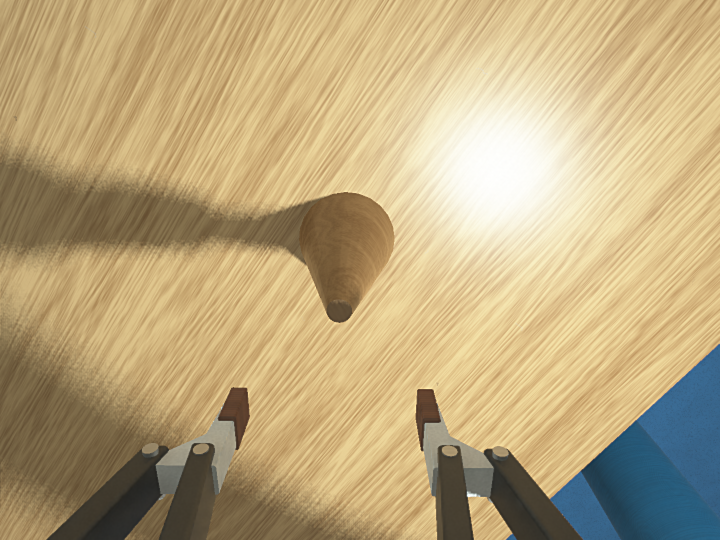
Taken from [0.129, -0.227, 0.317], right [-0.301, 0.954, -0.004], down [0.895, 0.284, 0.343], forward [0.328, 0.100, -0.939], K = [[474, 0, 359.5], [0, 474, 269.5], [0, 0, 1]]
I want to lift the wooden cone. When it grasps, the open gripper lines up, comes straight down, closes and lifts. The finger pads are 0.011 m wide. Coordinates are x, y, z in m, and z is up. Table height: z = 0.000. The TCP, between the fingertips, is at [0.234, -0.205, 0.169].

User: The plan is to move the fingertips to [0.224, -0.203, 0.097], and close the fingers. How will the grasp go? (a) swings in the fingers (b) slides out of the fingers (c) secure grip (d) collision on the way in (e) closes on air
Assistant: c

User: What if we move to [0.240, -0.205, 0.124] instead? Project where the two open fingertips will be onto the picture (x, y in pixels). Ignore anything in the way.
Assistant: [267, 354] and [400, 356]

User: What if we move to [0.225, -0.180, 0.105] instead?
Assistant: [330, 323] and [455, 324]
